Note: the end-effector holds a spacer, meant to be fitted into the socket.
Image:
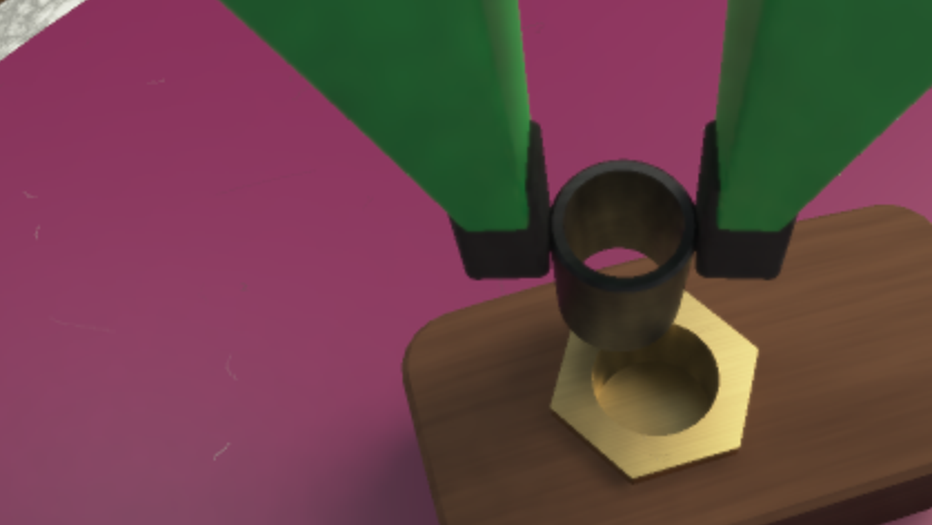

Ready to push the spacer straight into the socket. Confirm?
Not yet. Swing the spacer's rear end 9.3 degrees farther from the camera, pivoting on its bottom. Move the spacer 5.5 mm right and 7.8 mm closer to the camera. Then guide it straight in.
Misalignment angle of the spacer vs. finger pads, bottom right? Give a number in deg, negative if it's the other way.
-1.4
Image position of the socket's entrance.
(655, 376)
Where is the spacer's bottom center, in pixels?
(619, 293)
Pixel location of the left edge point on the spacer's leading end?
(557, 291)
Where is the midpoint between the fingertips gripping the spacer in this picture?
(622, 244)
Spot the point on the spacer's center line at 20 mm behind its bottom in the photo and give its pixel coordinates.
(623, 232)
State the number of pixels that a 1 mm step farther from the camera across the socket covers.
6.4
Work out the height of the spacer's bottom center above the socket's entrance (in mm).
10.0 mm
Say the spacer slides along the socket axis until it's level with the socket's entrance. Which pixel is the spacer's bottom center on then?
(619, 327)
